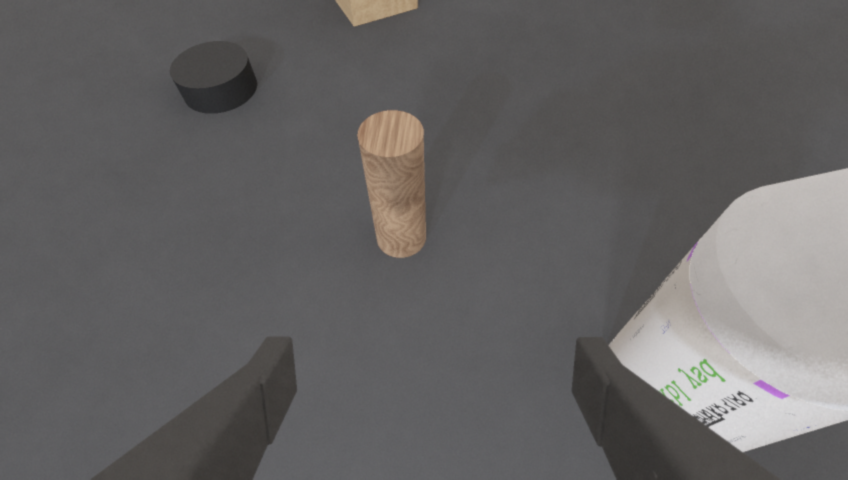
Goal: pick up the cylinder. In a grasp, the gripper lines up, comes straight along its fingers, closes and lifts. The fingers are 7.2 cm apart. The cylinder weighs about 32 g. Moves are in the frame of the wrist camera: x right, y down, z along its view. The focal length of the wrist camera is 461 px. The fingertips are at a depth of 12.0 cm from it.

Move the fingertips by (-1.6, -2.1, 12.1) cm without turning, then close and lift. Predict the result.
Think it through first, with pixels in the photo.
Open fingertips: (328, 262) and (466, 262)
Their height above the table: 1.7 cm
Way in: clear.
Between the pads: nothing. They close 1.2 cm short of it.
Answer: The fingers miss it, and close on air.

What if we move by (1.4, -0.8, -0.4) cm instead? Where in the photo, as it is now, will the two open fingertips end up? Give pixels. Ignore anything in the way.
(347, 337) and (634, 337)

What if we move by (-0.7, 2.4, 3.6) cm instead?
(304, 407) and (518, 408)
